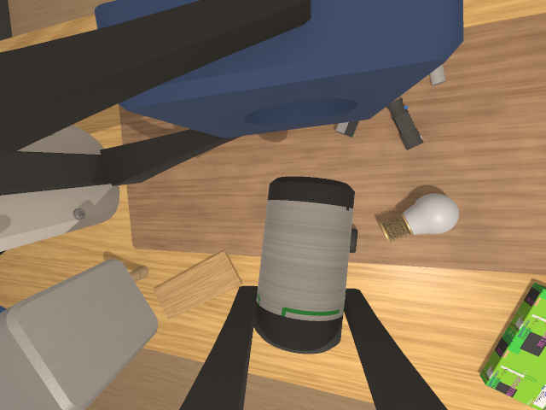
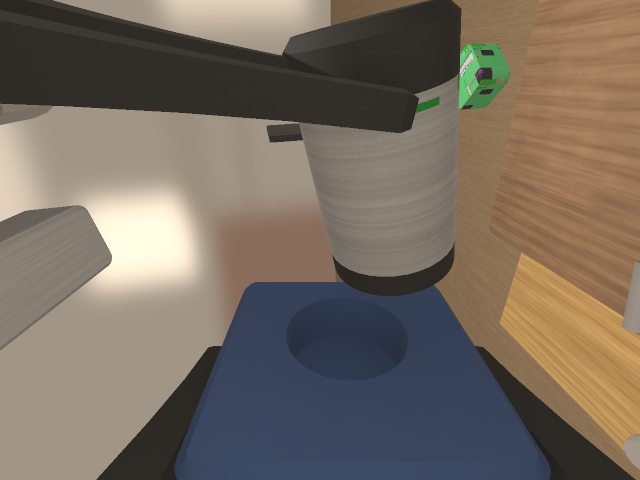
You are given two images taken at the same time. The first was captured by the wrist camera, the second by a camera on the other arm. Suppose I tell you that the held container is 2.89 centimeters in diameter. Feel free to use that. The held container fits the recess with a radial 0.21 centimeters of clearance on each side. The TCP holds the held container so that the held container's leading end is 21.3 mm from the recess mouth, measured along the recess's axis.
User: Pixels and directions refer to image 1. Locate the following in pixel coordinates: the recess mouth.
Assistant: [299, 114]
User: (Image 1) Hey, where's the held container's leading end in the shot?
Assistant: [311, 183]
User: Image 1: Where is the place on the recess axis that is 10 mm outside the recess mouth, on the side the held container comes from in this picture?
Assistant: [302, 148]
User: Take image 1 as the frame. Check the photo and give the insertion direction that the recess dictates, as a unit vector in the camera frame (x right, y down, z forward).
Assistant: [-0.11, -0.98, -0.14]
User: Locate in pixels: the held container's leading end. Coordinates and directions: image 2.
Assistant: [392, 260]
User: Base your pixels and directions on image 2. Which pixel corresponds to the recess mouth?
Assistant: [346, 331]
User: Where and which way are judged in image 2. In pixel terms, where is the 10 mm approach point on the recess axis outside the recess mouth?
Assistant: [347, 301]
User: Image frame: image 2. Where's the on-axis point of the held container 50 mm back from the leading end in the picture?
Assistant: [365, 25]
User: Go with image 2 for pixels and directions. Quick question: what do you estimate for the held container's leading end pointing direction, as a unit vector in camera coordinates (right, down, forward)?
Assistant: [0.21, 0.80, 0.55]
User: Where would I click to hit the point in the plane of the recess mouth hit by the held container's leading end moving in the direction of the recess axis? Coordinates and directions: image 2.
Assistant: [385, 327]
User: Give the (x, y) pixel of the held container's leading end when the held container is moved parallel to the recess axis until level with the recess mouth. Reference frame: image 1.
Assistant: [306, 119]
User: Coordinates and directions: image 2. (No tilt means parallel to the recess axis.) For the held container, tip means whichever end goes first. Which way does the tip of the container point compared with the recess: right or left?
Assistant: Right
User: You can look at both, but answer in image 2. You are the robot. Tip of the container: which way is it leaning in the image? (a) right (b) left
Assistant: a
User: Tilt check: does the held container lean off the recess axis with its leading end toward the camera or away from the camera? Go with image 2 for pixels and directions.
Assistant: away
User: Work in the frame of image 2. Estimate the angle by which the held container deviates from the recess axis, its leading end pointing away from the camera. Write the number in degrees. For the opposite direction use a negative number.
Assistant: 13.0
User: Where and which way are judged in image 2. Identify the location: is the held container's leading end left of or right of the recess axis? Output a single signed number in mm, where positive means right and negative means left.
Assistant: 11
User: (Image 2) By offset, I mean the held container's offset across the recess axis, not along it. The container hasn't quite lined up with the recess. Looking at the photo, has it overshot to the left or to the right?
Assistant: It has overshot to the right.
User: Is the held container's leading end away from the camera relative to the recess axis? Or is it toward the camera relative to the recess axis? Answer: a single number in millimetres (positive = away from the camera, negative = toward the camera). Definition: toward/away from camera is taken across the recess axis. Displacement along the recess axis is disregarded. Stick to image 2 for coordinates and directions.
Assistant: 4
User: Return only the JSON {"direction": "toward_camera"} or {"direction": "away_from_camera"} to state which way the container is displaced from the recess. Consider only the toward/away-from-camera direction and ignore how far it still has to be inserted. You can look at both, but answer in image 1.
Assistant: {"direction": "away_from_camera"}
